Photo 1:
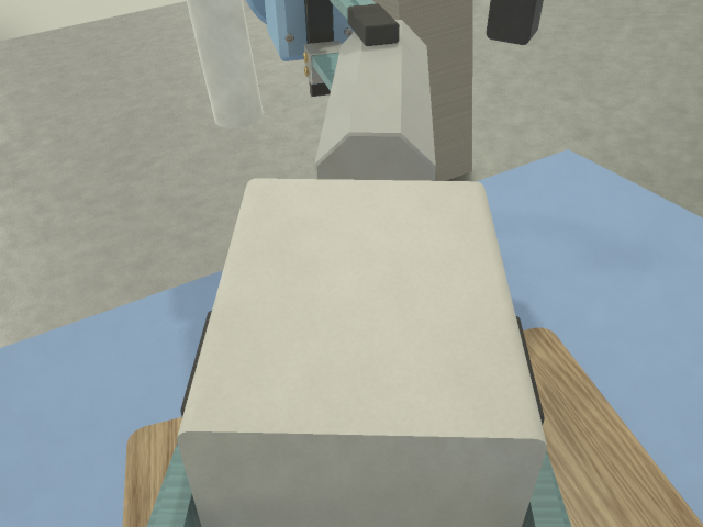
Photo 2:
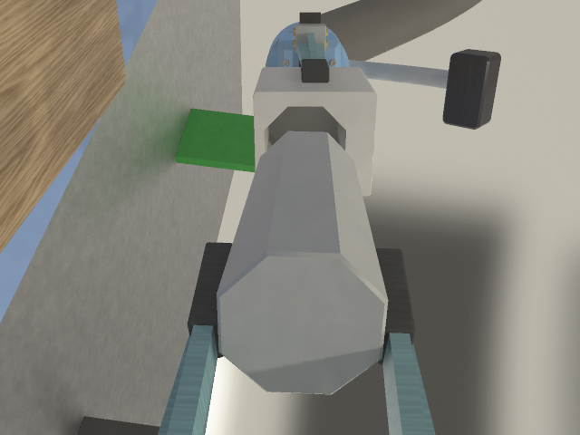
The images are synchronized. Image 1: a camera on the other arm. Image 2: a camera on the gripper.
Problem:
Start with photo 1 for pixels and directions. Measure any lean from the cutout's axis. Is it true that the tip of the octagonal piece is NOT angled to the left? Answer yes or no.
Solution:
no
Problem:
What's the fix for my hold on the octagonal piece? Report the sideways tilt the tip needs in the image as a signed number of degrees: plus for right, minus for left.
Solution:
2.3°
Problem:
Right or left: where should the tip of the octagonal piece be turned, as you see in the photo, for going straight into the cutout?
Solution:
right
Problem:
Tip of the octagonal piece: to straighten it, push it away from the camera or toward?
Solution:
Away
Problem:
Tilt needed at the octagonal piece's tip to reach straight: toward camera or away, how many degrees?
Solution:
Away, 1.7°
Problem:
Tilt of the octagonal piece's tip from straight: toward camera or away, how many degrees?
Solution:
Toward, 1.7°
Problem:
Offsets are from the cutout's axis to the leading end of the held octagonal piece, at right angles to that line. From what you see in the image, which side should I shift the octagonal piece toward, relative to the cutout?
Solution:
The left
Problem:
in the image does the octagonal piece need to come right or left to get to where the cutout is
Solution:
left
